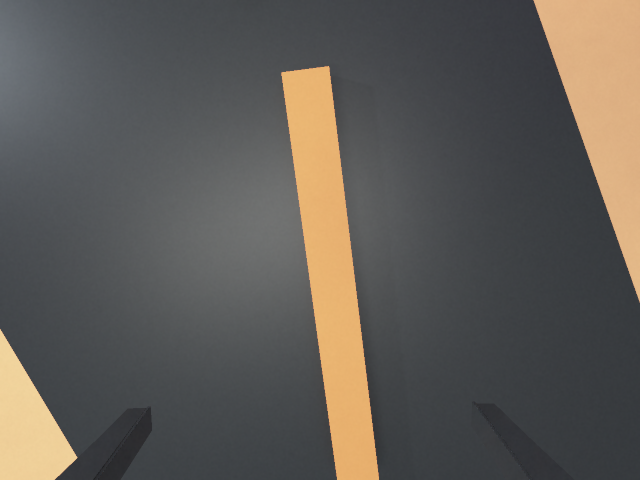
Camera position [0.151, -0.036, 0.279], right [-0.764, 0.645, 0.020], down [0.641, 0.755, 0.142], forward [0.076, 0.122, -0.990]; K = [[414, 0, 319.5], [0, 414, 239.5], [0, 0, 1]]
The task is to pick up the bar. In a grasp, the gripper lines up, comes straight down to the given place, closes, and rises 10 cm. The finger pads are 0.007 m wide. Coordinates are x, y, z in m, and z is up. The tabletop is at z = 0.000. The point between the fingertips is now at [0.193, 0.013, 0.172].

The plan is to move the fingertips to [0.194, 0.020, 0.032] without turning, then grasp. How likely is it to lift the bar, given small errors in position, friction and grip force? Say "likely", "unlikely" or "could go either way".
unlikely

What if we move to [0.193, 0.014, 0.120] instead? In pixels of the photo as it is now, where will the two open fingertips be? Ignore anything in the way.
[202, 344] and [422, 342]

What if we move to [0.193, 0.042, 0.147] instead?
[237, 434] and [492, 430]
